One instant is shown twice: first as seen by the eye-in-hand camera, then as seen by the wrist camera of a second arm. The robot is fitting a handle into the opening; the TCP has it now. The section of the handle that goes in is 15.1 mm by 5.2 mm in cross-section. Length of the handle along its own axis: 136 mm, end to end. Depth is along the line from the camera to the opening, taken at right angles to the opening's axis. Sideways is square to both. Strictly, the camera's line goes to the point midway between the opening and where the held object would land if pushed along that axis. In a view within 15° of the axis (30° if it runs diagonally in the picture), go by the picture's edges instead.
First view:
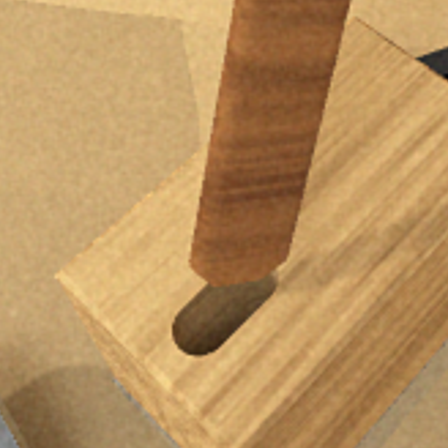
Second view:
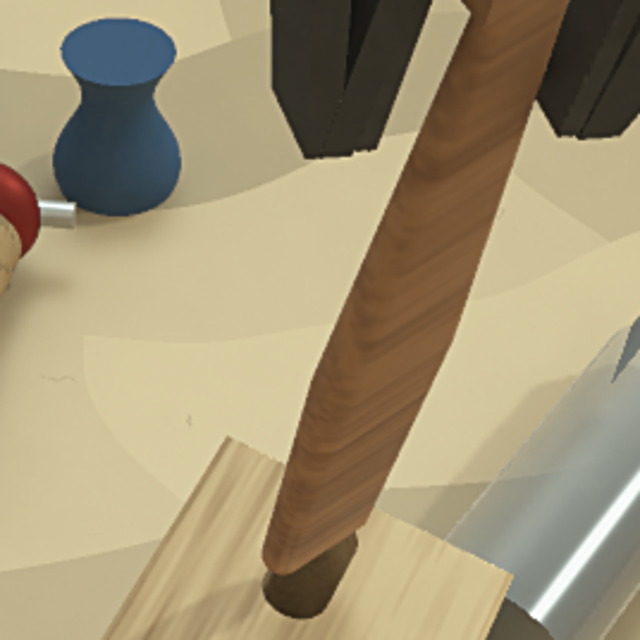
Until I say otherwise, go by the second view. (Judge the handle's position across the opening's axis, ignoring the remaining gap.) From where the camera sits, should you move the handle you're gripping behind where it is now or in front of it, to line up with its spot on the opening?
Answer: Behind
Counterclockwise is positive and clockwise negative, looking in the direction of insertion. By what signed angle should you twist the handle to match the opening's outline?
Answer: +28°
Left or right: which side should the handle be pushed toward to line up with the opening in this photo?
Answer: right
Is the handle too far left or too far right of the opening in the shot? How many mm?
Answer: Left, 1.0 mm
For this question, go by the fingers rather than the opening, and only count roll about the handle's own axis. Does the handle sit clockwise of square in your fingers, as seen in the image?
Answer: No
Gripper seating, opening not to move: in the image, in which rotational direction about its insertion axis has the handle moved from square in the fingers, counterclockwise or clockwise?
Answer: Counterclockwise
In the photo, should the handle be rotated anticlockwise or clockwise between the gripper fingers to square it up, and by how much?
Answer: It should be rotated 21° clockwise between the fingers.
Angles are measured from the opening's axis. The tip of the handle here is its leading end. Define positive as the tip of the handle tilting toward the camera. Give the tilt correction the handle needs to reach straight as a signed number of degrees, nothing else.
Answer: 21
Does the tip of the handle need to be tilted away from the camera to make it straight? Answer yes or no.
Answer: no
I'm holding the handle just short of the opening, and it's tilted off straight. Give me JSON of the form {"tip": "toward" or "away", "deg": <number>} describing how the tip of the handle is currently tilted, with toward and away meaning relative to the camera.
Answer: {"tip": "away", "deg": 21}
